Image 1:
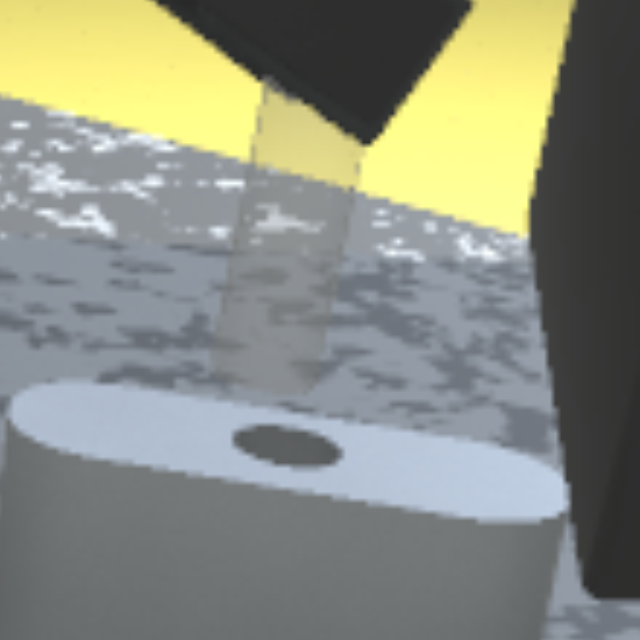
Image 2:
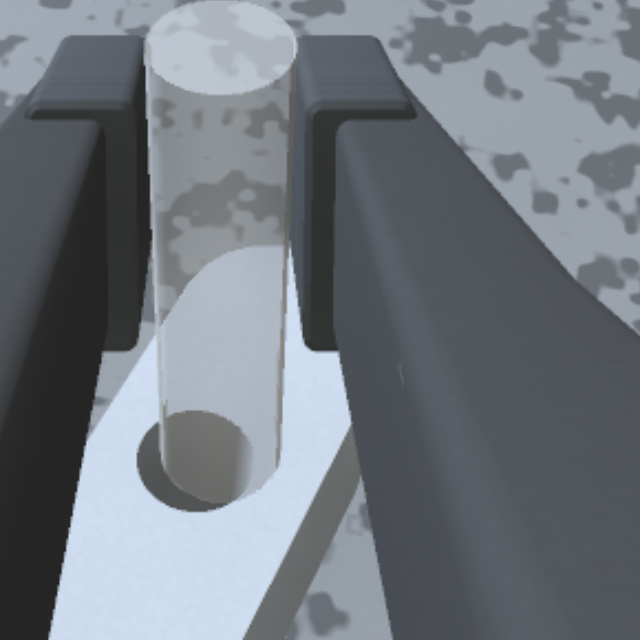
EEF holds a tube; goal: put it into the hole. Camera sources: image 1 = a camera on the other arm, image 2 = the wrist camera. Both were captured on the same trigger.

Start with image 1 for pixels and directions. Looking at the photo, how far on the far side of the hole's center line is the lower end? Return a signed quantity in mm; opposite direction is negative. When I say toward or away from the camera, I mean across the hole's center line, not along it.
-4.3

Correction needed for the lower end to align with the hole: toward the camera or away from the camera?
Away

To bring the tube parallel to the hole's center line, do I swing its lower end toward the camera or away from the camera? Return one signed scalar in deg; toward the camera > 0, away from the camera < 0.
-4

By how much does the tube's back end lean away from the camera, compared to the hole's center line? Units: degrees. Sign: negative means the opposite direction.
4

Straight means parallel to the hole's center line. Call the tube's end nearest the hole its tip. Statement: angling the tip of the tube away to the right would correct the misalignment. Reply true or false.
true
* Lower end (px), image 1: (262,378)
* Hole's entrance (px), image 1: (287,446)
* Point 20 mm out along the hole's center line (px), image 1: (314,278)
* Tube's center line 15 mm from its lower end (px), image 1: (288,248)
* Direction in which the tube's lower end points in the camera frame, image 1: [-0.16, 0.95, 0.27]
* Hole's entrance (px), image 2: (195,460)
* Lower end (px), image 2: (220,457)
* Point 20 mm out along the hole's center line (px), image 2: (203,345)
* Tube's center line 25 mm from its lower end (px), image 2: (220,285)
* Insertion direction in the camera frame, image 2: [-0.05, 0.71, 0.71]
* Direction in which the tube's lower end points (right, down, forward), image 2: [0.00, 0.75, 0.66]
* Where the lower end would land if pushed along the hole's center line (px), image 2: (216,505)
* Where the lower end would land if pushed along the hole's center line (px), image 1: (250,454)

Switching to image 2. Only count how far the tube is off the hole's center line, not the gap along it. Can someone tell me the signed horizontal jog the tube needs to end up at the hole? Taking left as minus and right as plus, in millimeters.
-2.5 mm

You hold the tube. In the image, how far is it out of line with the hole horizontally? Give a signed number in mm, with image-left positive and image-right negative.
-2.5 mm
